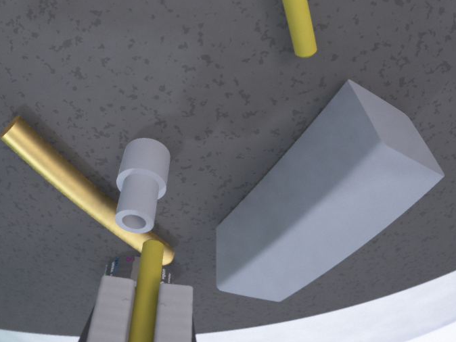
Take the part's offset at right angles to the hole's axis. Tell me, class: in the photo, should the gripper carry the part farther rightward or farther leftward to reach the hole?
It should carry it farther leftward.

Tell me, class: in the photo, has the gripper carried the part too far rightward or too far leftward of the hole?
It has carried it too far rightward.

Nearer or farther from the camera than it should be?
farther

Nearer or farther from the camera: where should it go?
nearer
